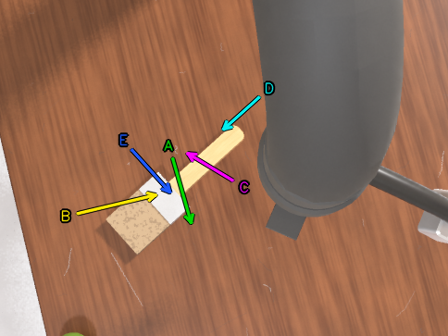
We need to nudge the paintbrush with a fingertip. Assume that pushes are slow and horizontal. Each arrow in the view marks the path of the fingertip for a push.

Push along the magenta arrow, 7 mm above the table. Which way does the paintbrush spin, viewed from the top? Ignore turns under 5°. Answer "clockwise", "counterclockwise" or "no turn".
counterclockwise
